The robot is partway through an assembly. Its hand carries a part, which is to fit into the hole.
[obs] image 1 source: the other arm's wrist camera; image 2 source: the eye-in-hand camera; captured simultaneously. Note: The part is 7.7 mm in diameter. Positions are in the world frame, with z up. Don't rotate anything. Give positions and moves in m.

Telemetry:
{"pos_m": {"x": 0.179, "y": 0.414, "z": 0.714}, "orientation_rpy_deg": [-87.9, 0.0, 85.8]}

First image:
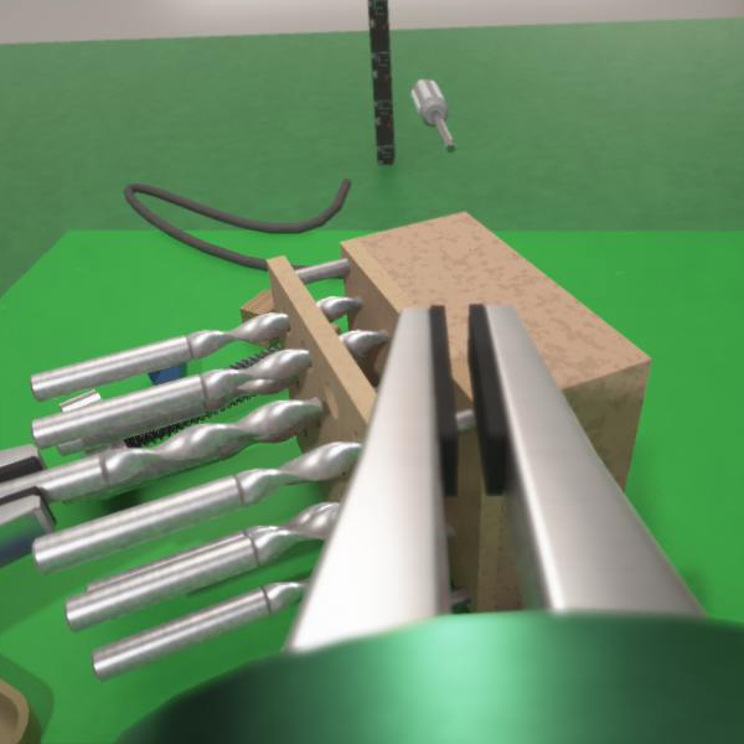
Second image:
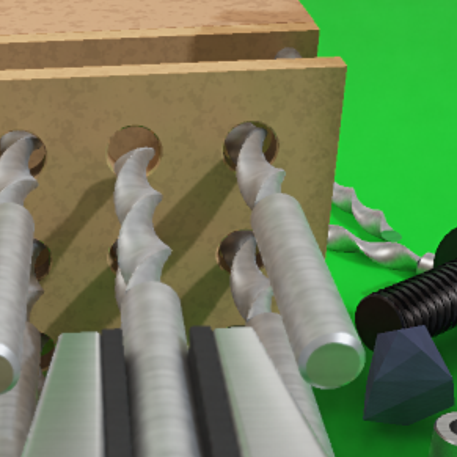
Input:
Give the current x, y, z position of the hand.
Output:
{"x": 0.179, "y": 0.414, "z": 0.714}
